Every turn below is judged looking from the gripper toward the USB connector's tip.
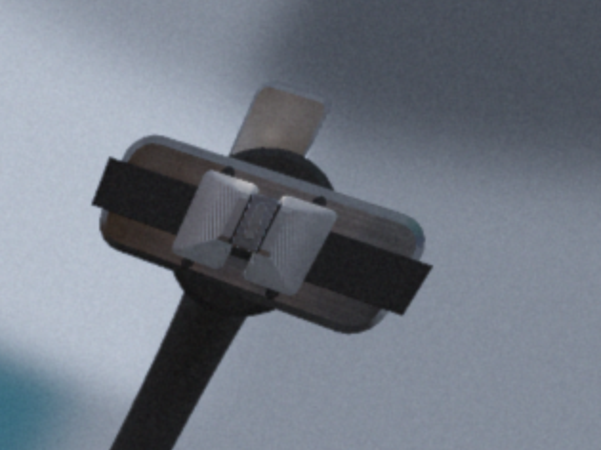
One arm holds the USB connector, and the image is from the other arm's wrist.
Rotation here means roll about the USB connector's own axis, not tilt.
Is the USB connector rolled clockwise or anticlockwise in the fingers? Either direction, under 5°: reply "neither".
neither
